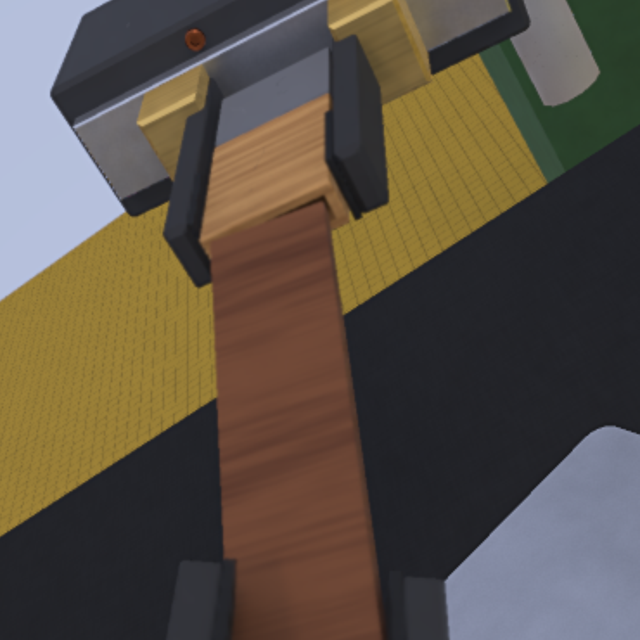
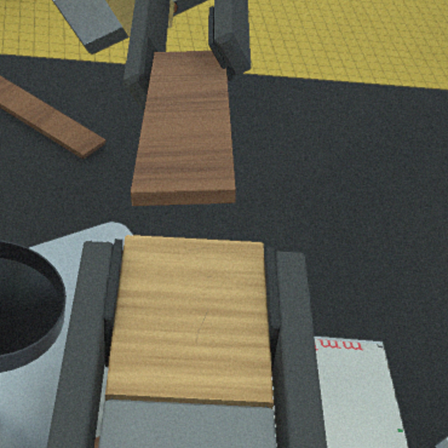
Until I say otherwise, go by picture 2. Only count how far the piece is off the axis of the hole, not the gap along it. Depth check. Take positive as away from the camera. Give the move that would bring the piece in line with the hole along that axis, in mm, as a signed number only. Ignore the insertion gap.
+6
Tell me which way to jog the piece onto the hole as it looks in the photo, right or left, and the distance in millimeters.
Right, 3 millimeters
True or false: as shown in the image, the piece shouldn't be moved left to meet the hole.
True
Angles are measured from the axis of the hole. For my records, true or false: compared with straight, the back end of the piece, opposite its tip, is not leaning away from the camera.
False
